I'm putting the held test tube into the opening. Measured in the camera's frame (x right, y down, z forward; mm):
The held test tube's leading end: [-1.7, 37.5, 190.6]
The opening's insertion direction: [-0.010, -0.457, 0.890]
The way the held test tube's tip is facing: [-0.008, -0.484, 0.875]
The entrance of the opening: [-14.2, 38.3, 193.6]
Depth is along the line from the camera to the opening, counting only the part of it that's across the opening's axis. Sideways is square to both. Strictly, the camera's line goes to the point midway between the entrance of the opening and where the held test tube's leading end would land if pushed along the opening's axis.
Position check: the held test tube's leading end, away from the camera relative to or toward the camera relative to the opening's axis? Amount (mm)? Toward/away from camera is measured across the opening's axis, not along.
toward, 3 mm

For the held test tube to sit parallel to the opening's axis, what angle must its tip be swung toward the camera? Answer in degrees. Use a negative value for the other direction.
-1.8

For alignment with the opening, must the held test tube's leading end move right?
no
